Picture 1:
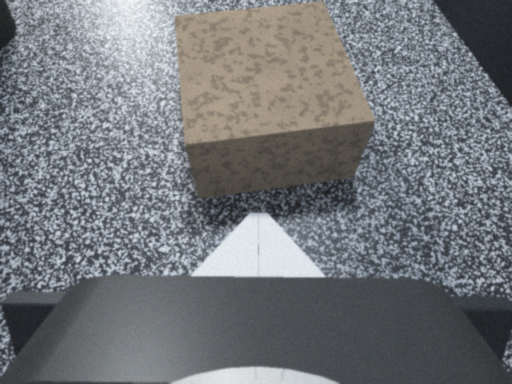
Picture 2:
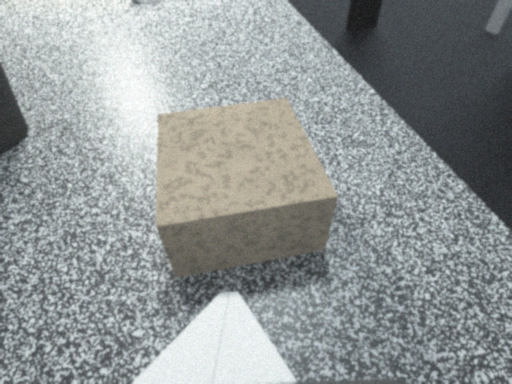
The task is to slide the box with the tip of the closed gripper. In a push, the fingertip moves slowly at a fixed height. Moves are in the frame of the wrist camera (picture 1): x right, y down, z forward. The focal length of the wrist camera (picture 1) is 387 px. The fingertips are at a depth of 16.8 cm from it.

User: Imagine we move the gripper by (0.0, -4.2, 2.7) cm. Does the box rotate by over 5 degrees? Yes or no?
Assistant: No

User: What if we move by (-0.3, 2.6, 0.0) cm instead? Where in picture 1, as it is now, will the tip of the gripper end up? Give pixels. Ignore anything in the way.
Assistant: (251, 283)

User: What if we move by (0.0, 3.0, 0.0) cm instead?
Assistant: (258, 292)
